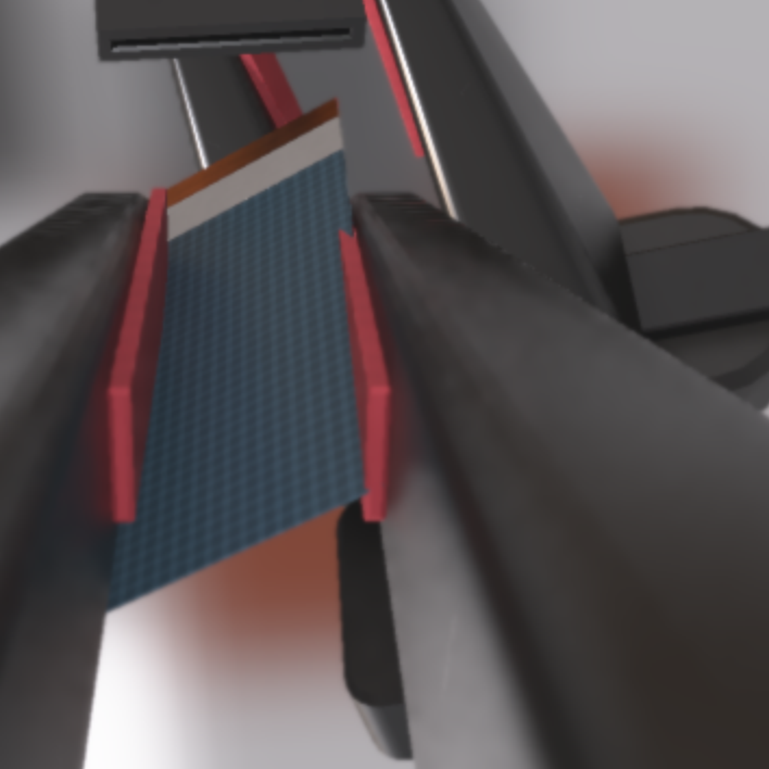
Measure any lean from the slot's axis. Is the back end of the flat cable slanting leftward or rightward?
It slants leftward.
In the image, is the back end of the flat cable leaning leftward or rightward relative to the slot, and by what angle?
Leftward, 3.9°
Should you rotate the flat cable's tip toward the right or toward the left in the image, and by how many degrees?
Toward the left, 3.9°
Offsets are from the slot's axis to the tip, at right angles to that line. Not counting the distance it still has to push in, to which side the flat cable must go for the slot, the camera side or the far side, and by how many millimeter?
To the camera side, 3.7 mm.
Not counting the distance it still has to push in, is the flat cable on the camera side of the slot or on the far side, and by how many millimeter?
On the far side, 3.7 mm.
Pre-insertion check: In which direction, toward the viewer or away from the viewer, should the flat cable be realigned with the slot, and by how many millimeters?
Toward the viewer, 3.7 mm
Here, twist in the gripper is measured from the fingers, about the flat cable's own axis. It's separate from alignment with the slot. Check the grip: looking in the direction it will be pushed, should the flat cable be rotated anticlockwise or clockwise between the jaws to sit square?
It should be rotated clockwise between the jaws.
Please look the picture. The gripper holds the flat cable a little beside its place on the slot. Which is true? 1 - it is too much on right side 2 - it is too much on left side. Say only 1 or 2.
2
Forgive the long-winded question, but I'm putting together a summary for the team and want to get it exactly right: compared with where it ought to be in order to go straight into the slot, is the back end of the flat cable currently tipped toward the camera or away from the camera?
Toward
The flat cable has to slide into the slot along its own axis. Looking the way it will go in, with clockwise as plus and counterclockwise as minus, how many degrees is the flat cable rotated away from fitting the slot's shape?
-31.5°
